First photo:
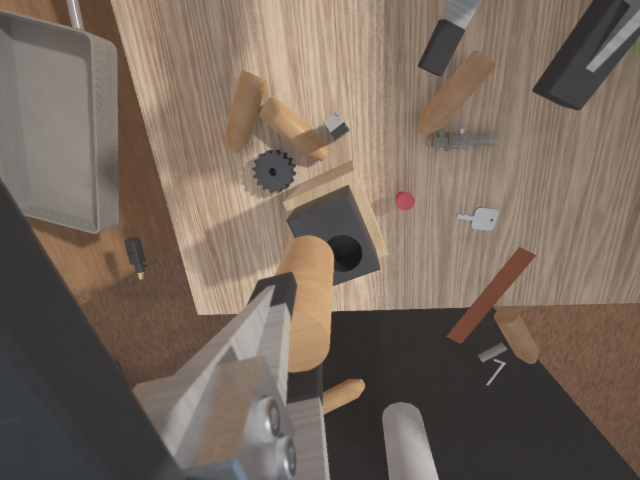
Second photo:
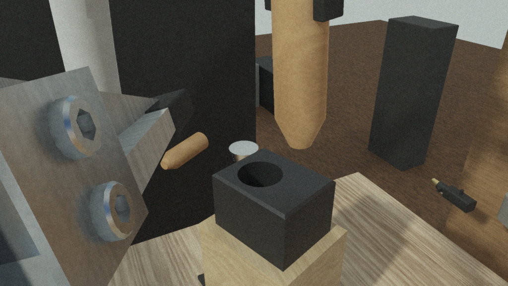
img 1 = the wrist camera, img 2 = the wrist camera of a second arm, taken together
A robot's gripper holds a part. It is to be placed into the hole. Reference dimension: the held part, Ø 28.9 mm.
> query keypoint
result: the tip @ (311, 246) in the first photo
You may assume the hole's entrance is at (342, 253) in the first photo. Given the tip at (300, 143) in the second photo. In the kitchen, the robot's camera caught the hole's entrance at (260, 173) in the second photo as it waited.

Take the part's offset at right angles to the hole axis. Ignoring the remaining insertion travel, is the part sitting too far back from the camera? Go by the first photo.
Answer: No.
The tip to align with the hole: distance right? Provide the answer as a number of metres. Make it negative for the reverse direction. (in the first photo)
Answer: 0.021
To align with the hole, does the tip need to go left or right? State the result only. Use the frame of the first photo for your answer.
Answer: right
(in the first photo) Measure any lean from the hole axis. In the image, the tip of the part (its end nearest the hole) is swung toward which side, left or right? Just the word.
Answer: left
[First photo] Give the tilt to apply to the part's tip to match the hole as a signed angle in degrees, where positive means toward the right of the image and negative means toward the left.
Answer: +2.0°
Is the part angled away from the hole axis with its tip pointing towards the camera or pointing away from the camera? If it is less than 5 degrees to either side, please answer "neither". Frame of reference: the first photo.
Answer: neither
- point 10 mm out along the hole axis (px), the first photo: (342, 259)
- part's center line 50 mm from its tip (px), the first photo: (301, 289)
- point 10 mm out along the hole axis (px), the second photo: (260, 160)
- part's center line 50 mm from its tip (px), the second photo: (300, 59)
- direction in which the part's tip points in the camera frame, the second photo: [0.05, 0.89, 0.46]
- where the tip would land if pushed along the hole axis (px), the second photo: (297, 179)
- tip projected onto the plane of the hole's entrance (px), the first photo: (316, 233)
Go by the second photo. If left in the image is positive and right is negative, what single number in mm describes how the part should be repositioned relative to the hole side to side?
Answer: +24 mm
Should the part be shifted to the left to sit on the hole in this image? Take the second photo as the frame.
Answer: Yes
